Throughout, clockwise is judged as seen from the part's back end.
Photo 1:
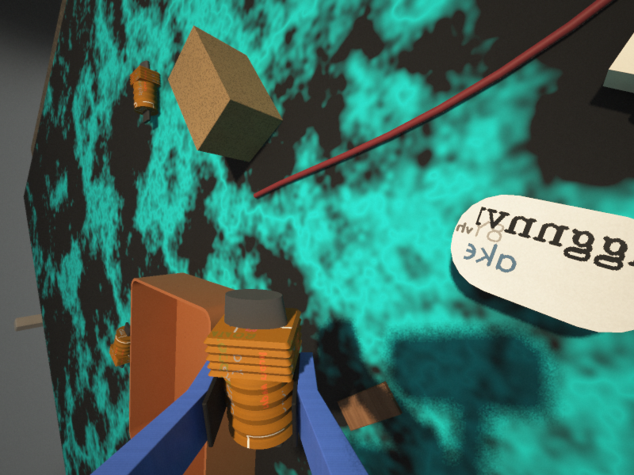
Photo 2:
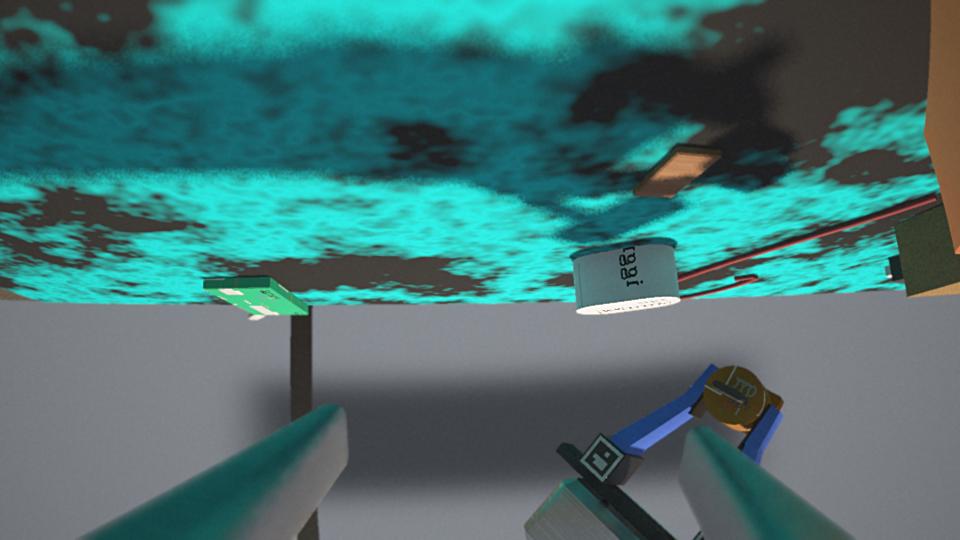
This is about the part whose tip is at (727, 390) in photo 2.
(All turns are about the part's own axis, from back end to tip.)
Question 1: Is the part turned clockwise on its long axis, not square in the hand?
Yes

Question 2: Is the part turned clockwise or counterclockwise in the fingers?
Clockwise
